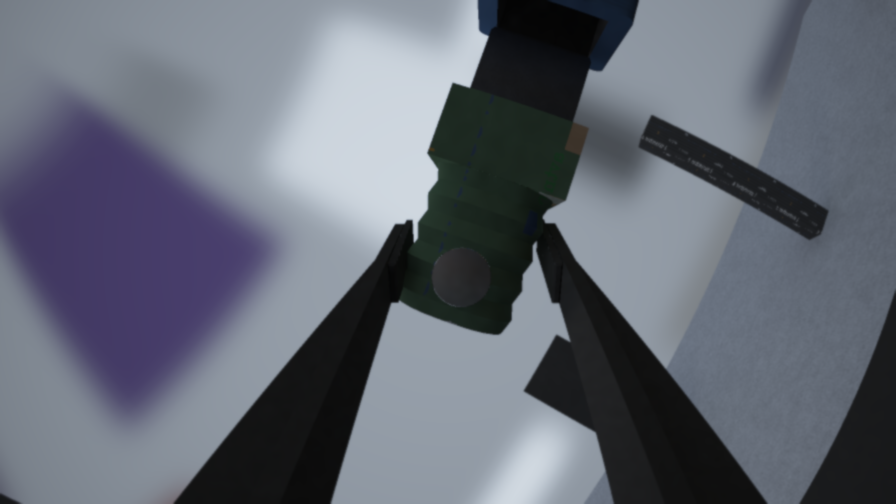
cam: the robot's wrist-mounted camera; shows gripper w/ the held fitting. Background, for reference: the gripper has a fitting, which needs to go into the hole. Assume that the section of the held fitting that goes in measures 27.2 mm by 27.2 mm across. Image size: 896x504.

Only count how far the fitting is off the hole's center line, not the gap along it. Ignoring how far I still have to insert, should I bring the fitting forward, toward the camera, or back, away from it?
I should bring it forward.

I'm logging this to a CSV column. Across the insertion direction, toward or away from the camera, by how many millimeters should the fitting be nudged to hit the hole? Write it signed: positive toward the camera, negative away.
8.2

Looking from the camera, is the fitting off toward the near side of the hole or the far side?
Far side
